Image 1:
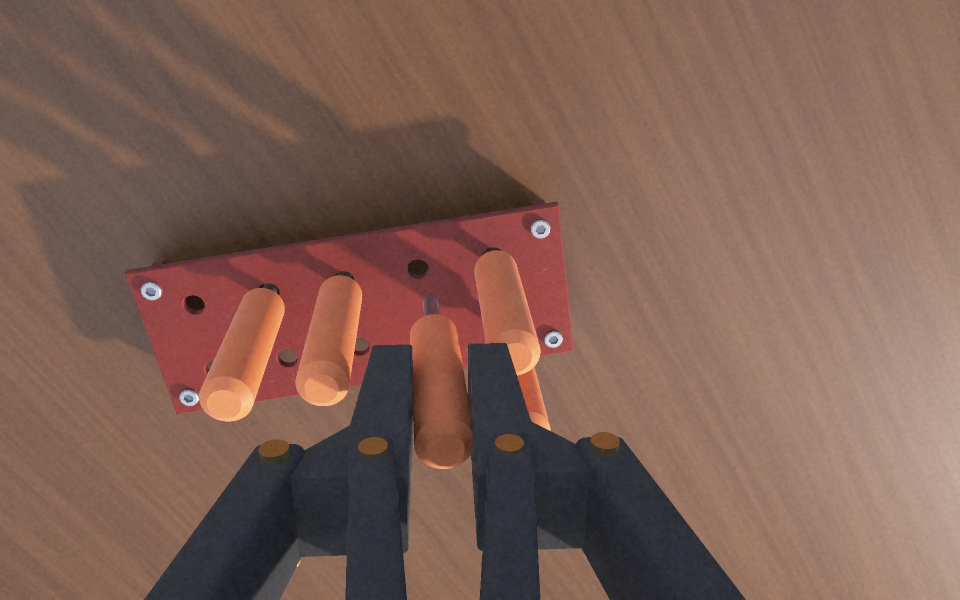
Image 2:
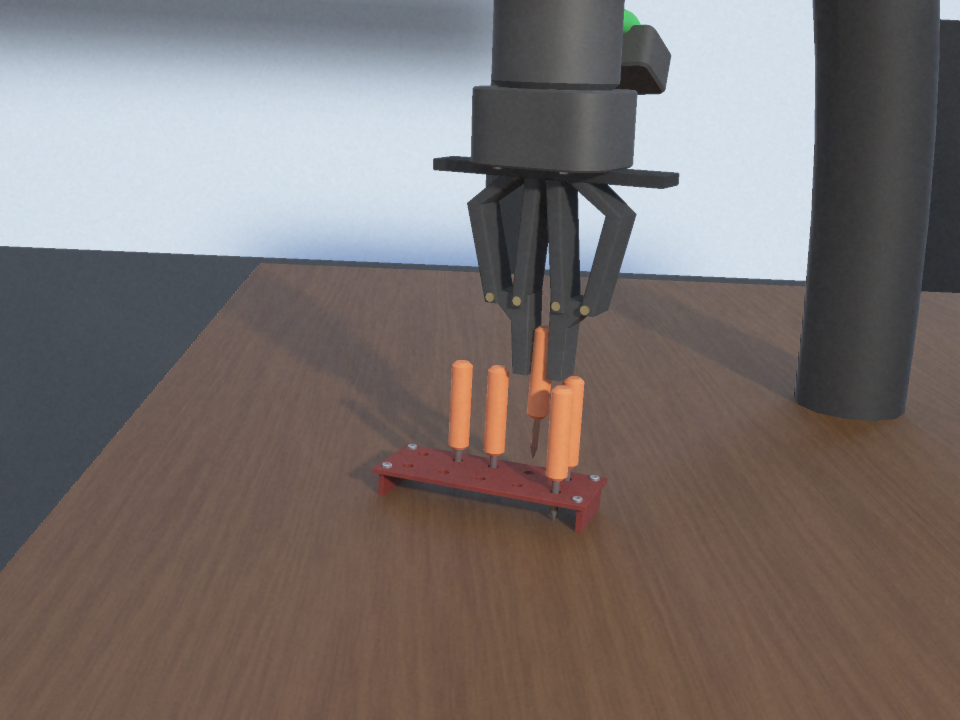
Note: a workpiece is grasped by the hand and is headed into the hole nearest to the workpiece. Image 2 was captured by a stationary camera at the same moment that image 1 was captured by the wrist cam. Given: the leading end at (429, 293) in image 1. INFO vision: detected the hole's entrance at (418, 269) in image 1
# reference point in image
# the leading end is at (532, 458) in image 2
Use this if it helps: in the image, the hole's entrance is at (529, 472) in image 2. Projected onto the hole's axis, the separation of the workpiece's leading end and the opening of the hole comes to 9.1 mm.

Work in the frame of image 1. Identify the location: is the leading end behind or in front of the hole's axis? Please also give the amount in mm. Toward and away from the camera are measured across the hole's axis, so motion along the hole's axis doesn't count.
2.9 mm behind
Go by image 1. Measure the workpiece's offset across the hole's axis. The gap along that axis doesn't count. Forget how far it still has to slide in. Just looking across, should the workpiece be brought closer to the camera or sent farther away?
closer
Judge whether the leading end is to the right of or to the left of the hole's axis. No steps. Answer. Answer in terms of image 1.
Right
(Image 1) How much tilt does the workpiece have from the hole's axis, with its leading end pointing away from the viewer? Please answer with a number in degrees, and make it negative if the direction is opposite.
1
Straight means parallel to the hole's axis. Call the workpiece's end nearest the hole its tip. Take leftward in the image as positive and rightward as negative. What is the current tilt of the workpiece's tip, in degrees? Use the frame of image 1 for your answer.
2°
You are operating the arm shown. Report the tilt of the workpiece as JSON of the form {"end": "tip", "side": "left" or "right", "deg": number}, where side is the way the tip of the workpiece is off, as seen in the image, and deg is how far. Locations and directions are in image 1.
{"end": "tip", "side": "left", "deg": 2}
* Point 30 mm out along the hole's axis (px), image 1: (418, 320)
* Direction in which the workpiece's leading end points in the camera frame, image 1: [-0.10, -0.41, 0.91]
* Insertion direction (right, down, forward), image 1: [-0.08, -0.43, 0.90]
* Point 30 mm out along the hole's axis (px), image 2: (533, 417)
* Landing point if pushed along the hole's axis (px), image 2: (531, 475)
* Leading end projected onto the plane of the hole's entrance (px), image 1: (428, 279)
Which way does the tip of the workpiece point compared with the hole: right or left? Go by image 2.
Left
